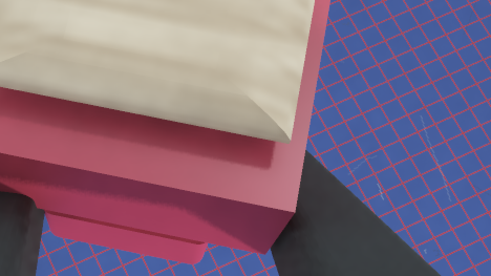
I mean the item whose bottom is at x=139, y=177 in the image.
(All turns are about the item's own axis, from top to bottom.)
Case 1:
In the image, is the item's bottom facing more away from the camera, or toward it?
Away
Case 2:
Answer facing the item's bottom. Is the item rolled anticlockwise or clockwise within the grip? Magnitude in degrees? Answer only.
13° anticlockwise
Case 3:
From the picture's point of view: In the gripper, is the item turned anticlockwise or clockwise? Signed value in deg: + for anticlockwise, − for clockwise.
-13
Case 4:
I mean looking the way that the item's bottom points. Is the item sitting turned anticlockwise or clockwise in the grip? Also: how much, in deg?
13° clockwise
